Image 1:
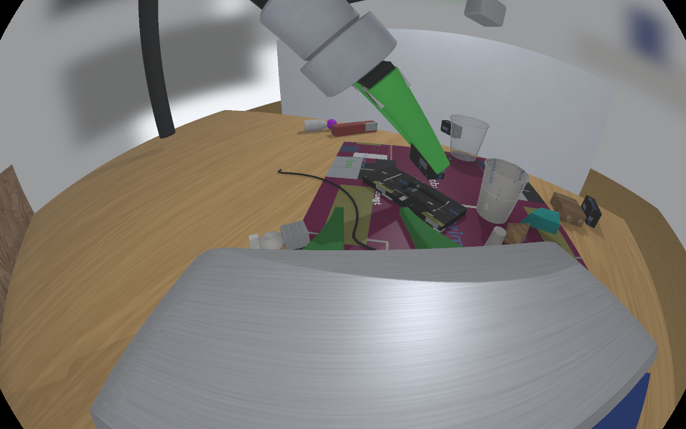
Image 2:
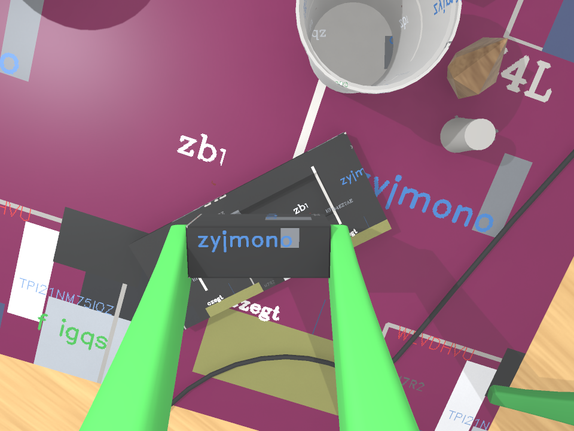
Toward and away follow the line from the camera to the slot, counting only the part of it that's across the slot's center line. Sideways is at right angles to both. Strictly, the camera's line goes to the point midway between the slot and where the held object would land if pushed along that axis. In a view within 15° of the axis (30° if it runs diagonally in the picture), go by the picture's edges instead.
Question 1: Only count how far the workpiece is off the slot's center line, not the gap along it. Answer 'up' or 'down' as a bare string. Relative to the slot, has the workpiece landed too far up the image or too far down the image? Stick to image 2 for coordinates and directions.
down

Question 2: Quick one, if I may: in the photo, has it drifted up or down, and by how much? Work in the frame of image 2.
Down, 1.0 mm

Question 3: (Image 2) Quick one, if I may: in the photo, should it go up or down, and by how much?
Up, 1.0 mm

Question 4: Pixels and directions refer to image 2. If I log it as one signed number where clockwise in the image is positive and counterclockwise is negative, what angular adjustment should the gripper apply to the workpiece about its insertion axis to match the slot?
-27°

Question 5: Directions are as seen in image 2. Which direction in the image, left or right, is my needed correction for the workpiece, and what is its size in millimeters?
Right, 5.2 mm

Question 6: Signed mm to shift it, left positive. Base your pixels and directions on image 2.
-5.2 mm
